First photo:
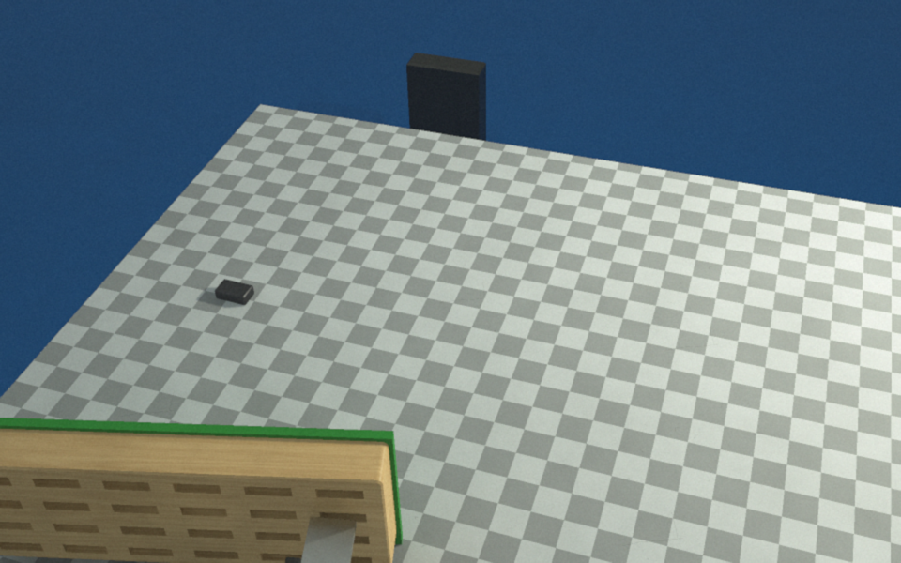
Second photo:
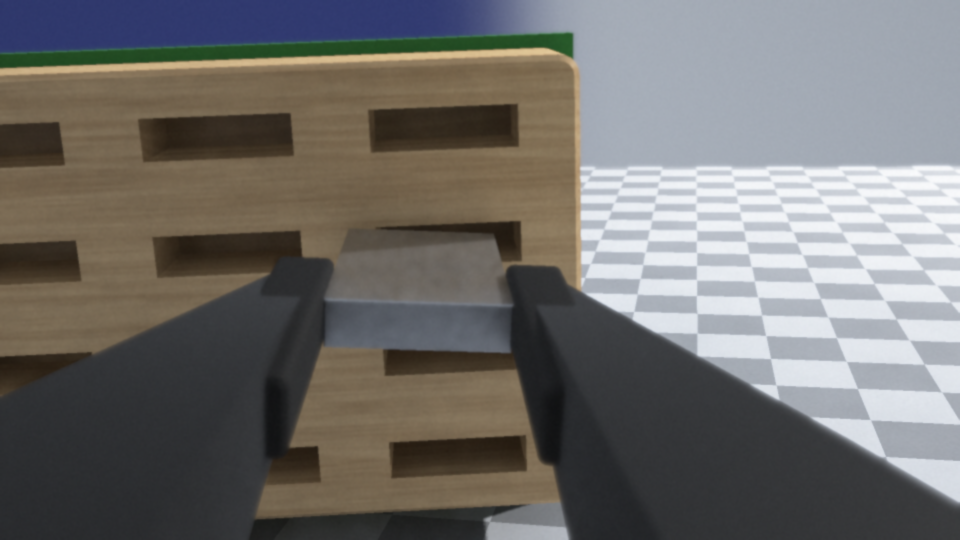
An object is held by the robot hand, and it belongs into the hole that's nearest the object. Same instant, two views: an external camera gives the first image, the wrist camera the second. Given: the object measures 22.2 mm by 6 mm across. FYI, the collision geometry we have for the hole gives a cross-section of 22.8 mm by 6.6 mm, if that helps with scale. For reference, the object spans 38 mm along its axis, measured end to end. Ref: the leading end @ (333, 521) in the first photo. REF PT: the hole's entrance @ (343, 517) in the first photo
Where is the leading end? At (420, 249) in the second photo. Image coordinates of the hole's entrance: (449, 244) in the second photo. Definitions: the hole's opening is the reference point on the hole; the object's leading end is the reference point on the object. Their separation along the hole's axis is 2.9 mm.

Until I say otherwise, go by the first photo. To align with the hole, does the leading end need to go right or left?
Right
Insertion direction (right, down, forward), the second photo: [-0.05, -0.25, 0.97]
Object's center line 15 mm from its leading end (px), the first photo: (328, 548)
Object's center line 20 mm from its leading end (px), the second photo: (419, 284)
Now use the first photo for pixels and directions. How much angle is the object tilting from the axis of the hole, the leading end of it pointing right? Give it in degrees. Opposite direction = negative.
0.0
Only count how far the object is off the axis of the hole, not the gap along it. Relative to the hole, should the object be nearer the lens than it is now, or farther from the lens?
Nearer
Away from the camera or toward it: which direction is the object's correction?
Toward the camera.
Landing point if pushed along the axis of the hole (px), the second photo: (420, 245)
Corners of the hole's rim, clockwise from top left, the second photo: (375, 227), (520, 220), (521, 261), (377, 267)
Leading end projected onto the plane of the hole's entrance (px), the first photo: (334, 516)
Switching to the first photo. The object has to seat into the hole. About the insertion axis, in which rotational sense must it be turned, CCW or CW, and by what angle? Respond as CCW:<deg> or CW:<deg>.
CCW:4.8
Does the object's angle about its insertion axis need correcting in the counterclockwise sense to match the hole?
Yes.
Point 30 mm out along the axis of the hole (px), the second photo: (453, 298)
